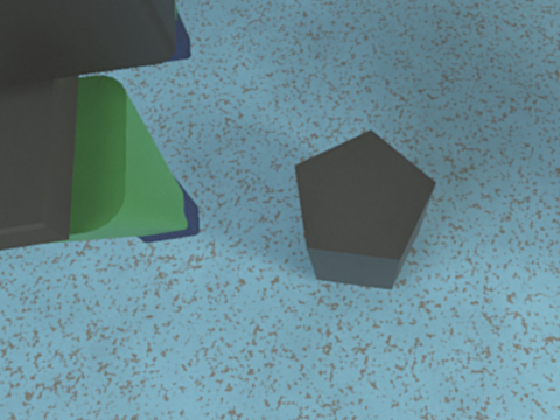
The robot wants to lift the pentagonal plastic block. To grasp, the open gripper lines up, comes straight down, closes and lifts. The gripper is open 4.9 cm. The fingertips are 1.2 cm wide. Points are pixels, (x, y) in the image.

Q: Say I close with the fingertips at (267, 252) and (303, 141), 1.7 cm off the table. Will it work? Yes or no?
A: No
